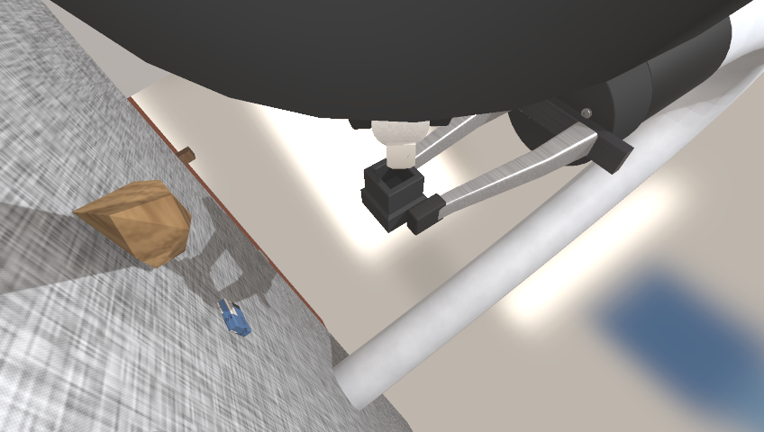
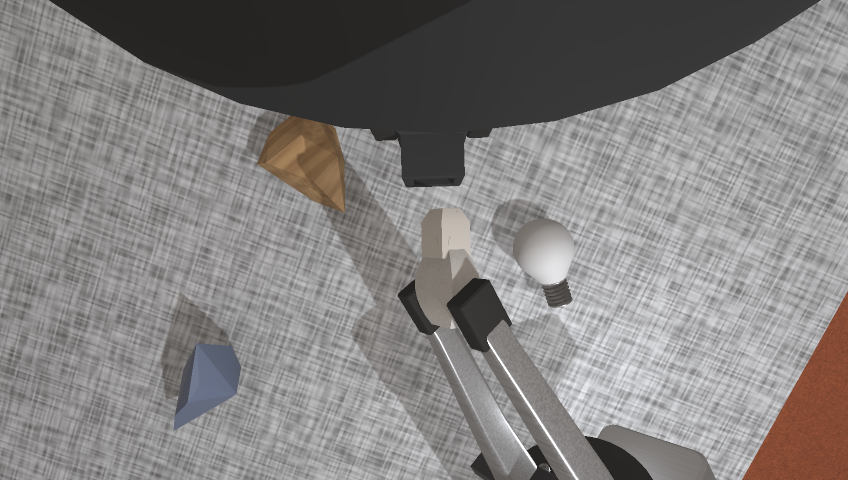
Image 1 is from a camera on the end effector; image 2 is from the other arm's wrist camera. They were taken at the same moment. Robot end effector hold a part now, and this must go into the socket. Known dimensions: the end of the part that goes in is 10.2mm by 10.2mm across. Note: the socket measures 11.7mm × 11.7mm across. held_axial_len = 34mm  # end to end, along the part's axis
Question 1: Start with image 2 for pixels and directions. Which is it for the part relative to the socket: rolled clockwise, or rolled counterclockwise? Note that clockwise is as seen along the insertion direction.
Clockwise

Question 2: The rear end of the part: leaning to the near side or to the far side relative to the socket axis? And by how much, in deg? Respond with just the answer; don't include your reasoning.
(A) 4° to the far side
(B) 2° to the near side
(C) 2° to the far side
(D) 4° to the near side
C

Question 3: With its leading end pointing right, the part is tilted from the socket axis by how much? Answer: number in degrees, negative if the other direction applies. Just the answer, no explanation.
0

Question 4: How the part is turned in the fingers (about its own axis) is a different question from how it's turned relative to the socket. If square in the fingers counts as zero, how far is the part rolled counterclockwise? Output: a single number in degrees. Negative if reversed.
0
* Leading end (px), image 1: (401, 162)
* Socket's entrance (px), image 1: (393, 172)
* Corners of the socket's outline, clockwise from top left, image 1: (373, 170), (396, 157), (414, 174), (390, 188)
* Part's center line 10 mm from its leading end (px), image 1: (400, 143)
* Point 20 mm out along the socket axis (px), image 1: (393, 135)
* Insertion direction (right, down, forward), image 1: [0.03, 0.58, 0.82]
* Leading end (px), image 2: (444, 209)
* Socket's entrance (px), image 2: (433, 182)
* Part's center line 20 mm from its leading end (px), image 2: (446, 276)
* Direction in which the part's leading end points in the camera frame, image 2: [-0.02, -1.00, -0.01]
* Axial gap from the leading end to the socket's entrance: 8.1 mm
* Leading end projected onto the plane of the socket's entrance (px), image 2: (444, 181)
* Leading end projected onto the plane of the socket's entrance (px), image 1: (400, 176)
